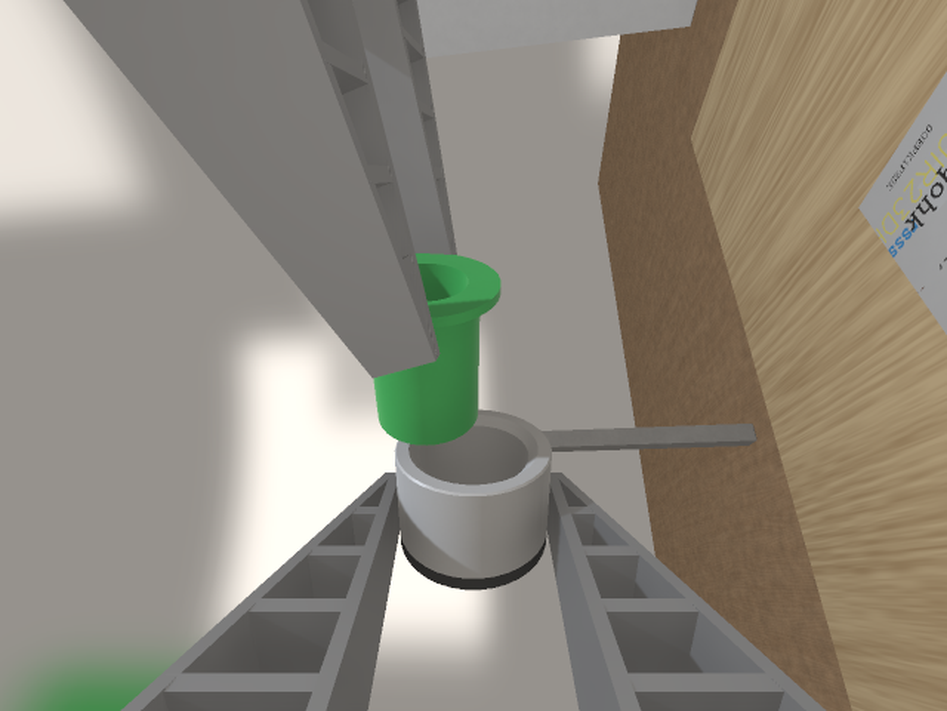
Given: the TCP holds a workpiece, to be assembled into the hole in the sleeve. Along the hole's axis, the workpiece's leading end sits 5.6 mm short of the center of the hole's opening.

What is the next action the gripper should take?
Swing the workpiece's tail end 11 degrees away from the camera, pivoting on its leading end. Shift the workpiece 10 mm right and 6 mm toward the camera. Then push it straight in.
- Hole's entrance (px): (473, 445)
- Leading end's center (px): (428, 410)
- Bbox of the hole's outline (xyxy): [417, 418, 528, 478]
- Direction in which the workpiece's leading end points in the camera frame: [-0.01, 0.84, 0.54]
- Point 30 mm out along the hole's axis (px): (472, 315)
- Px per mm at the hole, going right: 4.5
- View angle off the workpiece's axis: 51 degrees
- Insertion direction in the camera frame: [0.00, 0.93, 0.36]
